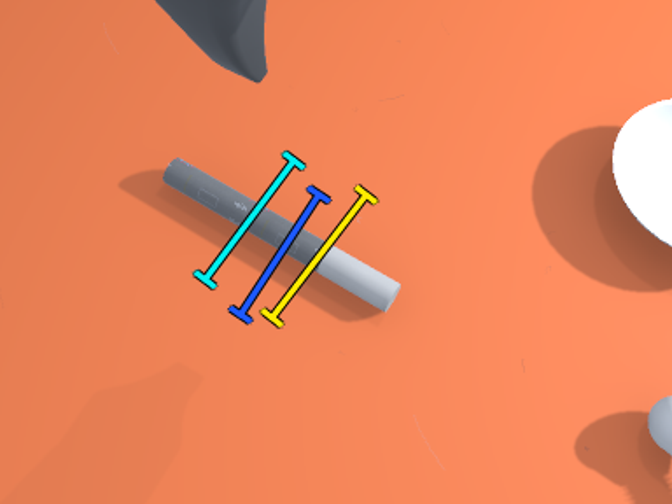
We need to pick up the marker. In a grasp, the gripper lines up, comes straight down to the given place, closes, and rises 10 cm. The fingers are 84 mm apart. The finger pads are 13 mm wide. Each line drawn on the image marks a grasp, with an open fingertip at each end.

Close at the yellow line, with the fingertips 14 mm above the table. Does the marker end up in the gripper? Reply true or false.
false
